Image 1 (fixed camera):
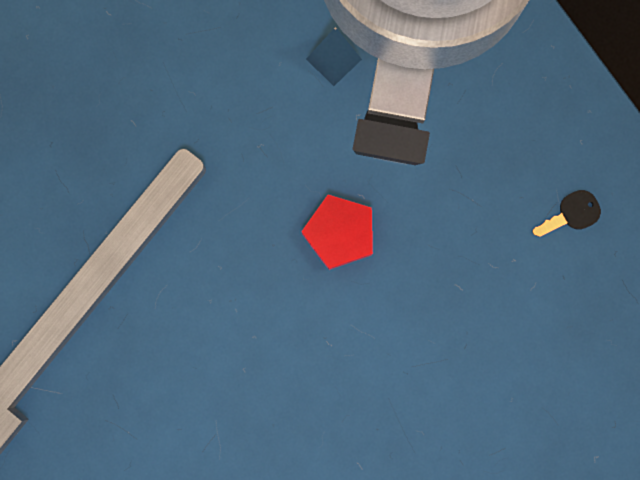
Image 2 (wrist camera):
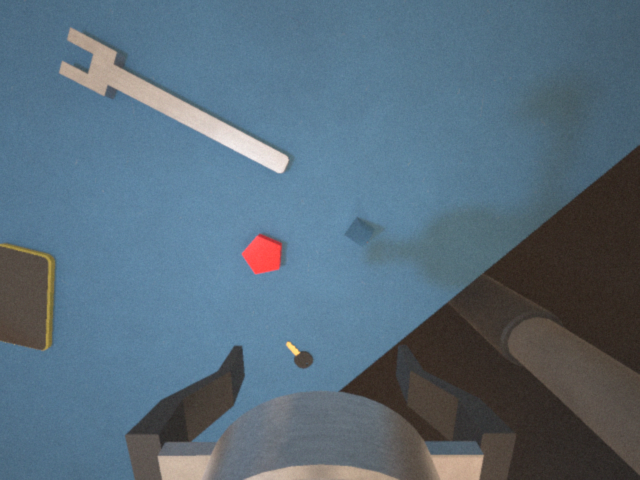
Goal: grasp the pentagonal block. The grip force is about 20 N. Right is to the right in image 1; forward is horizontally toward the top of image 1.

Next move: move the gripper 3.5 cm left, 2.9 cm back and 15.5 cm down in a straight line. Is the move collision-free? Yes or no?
Yes
